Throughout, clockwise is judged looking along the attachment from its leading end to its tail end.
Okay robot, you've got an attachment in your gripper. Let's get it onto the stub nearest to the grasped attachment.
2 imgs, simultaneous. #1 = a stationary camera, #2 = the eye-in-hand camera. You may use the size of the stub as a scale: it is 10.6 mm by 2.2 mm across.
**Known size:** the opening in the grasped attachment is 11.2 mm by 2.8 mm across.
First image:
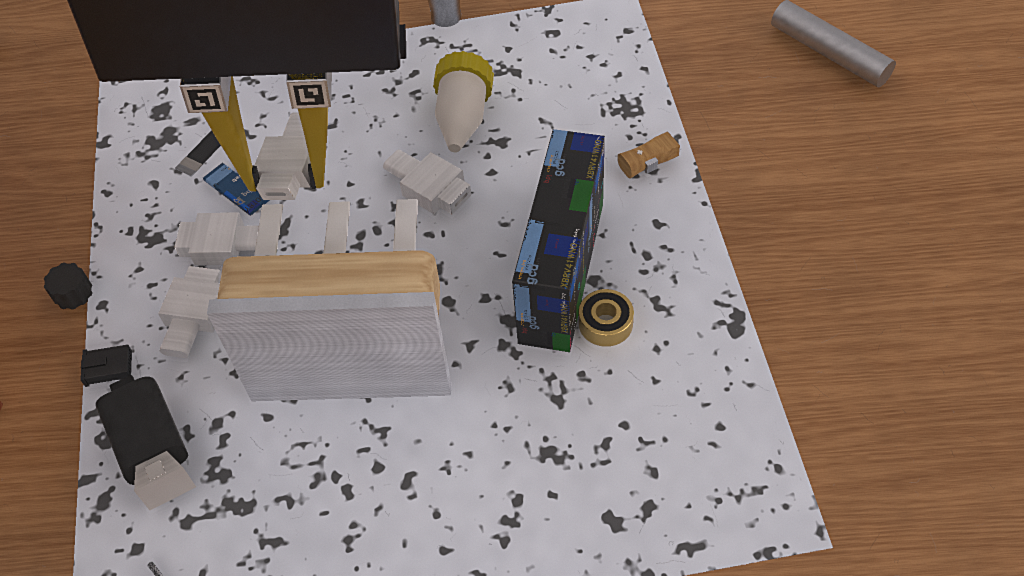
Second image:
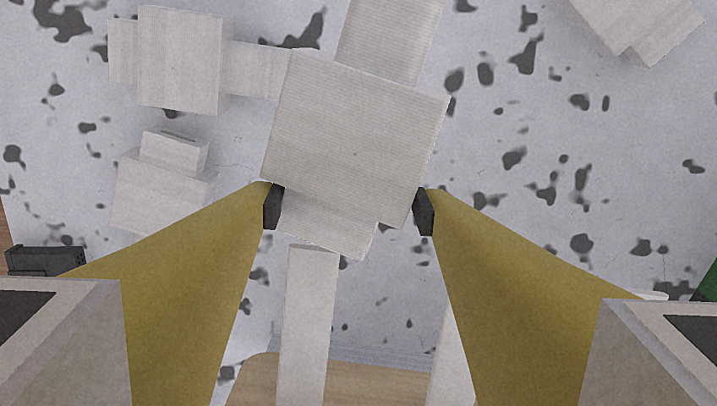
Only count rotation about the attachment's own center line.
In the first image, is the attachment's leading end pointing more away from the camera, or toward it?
Toward
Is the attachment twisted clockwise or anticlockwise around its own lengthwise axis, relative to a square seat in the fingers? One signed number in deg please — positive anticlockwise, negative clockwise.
+13.4
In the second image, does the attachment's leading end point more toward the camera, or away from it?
Away
